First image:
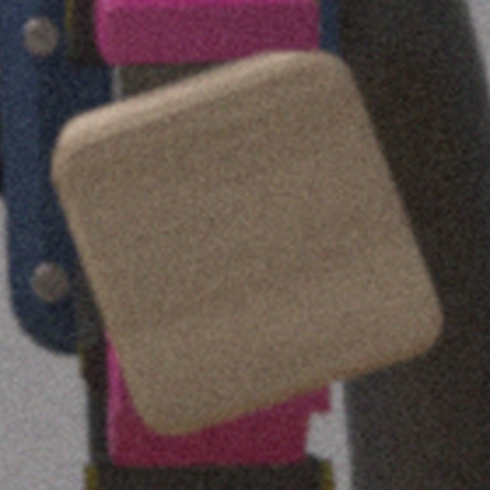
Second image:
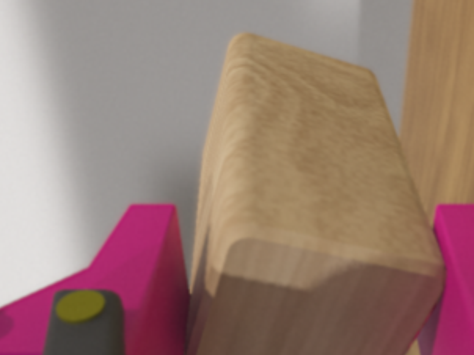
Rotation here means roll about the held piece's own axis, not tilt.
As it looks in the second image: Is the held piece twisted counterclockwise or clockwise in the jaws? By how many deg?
18 deg clockwise
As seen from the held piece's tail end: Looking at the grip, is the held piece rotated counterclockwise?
No
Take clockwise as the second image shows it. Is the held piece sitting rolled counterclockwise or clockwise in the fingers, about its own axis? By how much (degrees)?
18 deg clockwise
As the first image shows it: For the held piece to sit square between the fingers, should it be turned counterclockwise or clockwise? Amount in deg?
18 deg clockwise
